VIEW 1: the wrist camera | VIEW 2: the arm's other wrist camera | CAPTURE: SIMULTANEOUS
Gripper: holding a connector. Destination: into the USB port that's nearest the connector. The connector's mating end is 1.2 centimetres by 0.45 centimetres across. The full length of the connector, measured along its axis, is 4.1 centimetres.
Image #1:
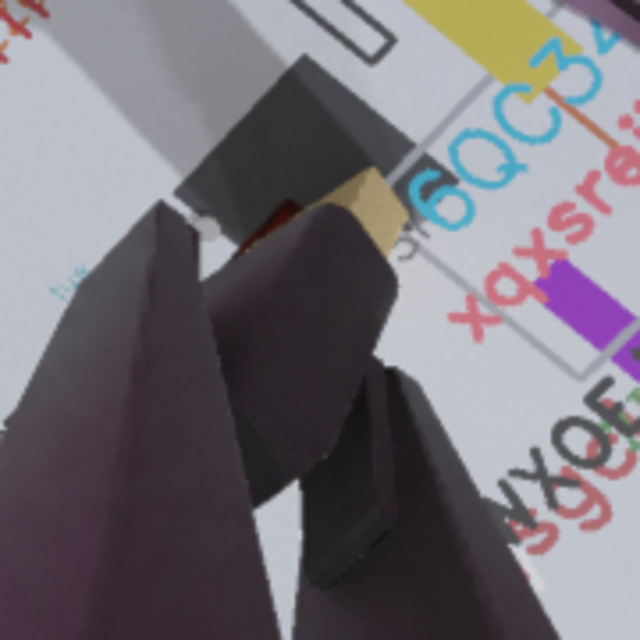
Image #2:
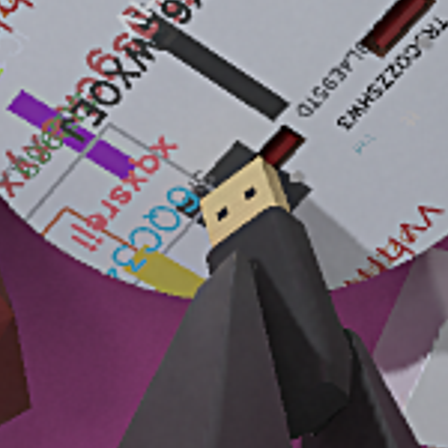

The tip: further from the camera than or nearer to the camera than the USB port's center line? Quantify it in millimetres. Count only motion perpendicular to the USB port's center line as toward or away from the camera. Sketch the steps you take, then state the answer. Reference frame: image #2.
Image #2: tip at (237, 185), USB port at (270, 159)
Image #1: tip at (328, 230), USB port at (260, 270)
Let g be the gap along the axis, d the offset away from image #2's camera, and s the offset to the right in image #2
s ≈ -5.6 mm
In image #2 it looks 3.0 mm out along the axis: 0.57 g + 0.82 d + 0.02 s = 3.0
In image #1 it looks -3.7 mm out along the axis: 0.5 g - 0.84 d + 0.22 s = -3.7
Solving: g = 0.7 mm, d = 3.3 mm
Answer: Further, 3.3 mm
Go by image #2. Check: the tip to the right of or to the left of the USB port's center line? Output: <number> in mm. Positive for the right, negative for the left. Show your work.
Tip at (237, 185), USB port at (270, 159)
Gap along the axis ≈ 0.7 mm
Pushed straight in, it lands at (237, 182)
Its miss has a component of 36.2 px to the left
Scale that way ≈ 6.51 px/mm
Offset = 36.2 / 6.51 = 5.6 mm
Answer: -5.6
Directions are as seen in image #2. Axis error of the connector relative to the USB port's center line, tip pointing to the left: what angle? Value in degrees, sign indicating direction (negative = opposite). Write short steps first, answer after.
Tip at (237, 185)
30 mm back along its center line: (285, 339)
If it were straight, that would be at (254, 320)
The difference has a component of 27.9 px to the right
At about 7.61 px/mm, that's 27.9 / 7.61 = 3.7 mm
Its back end leans asin(3.7 / 30) = 7° that way, so its tip points to the left
Answer: 7
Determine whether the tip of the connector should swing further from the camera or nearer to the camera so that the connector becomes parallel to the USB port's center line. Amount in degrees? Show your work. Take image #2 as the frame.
If it were straight, the connector would be seen about 35° from end-on
It's seen about 44° from end-on
Its back end leans 44 - 35 = 9° further from the camera, so its tip points nearer to the camera
Answer: Further, 9°
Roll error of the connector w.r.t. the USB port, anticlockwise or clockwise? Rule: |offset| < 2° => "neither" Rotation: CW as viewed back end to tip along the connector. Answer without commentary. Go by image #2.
Clockwise
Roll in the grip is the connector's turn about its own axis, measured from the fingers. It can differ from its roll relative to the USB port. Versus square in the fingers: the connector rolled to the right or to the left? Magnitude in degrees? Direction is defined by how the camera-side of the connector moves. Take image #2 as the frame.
Right, 12°
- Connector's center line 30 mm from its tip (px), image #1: (238, 400)
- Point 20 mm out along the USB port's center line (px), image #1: (237, 420)
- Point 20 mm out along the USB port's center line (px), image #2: (284, 241)
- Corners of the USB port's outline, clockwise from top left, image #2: (283, 123), (307, 139), (256, 193), (232, 178)
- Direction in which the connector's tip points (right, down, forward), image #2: [-0.22, -0.50, 0.84]
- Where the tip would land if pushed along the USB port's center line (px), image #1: (328, 226)
